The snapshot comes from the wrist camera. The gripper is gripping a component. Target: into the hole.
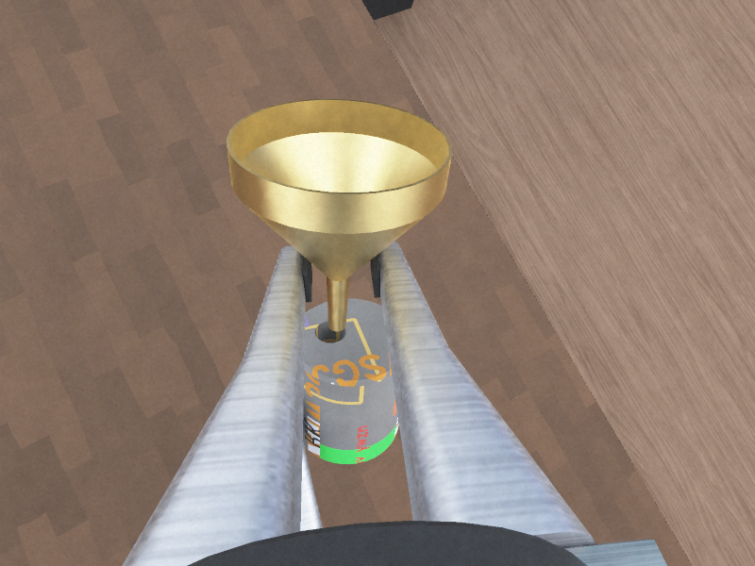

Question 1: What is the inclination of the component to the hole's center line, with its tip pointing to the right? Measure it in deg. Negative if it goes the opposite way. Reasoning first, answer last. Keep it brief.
Tip at (337, 325)
50 mm back along its center line: (340, 194)
If it were straight, that would be at (340, 194)
The difference has a component of 0.0 px to the left
At about 3.66 px/mm, that's 0.0 / 3.66 = 0.0 mm
Its back end leans asin(0.0 / 50) = 0° that way
Final answer: 0
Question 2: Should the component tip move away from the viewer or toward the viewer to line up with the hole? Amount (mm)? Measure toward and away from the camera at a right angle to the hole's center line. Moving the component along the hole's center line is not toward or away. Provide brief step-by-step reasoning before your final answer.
Tip at (337, 325), hole at (330, 331)
Gap along the axis ≈ 11.4 mm
Pushed straight in, it lands at (336, 348)
Its miss has a component of 16.8 px toward the viewer
Scale that way ≈ 2.03 px/mm
Offset = 16.8 / 2.03 = 8.3 mm
Final answer: 8.3 mm away
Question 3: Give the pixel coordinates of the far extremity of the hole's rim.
(330, 321)
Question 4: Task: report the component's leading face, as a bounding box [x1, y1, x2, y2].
[328, 319, 345, 331]
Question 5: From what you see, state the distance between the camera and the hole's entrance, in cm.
18.5 cm
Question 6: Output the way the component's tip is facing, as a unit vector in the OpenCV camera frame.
[-0.07, 0.77, 0.63]
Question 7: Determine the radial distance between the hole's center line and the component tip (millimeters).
8.6
